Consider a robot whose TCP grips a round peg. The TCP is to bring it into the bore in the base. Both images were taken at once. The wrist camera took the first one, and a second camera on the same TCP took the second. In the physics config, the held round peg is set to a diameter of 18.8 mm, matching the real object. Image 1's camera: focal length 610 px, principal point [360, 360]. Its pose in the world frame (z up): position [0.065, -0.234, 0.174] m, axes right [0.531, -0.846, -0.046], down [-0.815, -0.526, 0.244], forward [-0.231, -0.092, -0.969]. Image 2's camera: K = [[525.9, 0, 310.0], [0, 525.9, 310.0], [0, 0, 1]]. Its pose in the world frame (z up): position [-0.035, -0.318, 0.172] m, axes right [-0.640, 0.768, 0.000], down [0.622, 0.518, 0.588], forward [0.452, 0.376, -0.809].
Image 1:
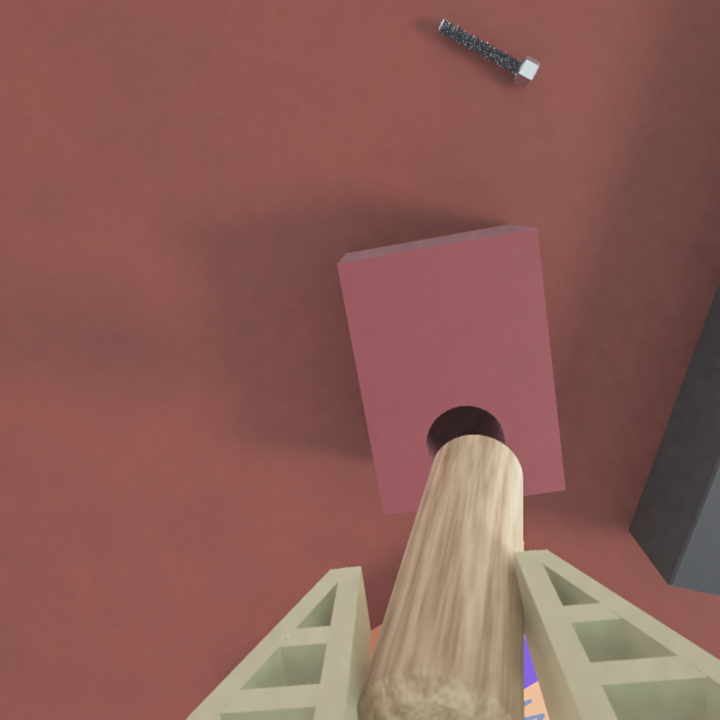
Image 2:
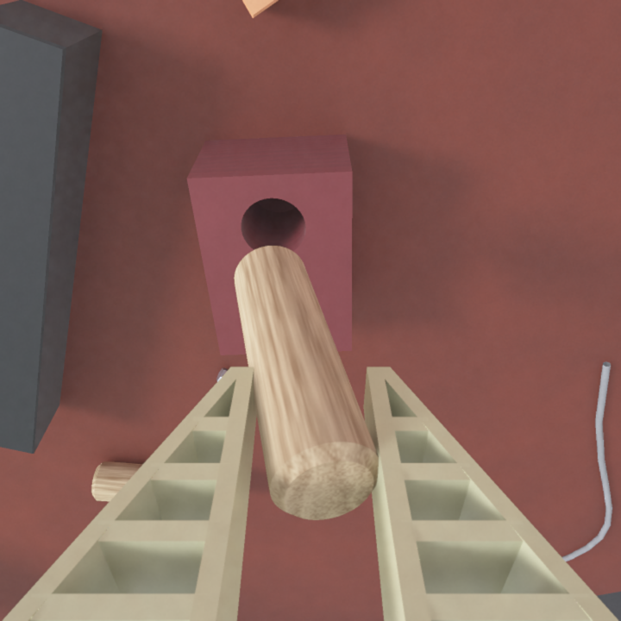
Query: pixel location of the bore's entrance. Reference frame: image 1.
[465, 442]
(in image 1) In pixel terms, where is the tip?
[476, 472]
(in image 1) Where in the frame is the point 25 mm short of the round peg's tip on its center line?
[467, 536]
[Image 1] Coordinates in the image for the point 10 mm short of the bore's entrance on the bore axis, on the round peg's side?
[470, 459]
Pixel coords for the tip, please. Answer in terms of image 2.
[269, 273]
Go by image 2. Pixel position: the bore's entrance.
[273, 228]
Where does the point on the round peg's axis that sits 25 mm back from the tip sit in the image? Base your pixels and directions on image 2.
[285, 330]
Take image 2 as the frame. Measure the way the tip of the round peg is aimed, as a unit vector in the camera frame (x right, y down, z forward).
[-0.20, -0.57, 0.80]
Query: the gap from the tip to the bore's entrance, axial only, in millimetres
21.9 mm
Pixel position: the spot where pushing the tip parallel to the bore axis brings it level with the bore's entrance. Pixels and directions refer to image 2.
[274, 234]
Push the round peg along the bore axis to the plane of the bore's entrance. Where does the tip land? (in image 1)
[464, 434]
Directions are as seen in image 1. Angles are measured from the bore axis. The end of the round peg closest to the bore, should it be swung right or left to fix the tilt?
It should be swung left.
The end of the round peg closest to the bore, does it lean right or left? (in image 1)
It leans right.
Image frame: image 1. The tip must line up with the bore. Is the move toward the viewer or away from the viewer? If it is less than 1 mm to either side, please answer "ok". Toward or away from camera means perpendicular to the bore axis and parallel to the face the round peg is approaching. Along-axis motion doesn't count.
Away
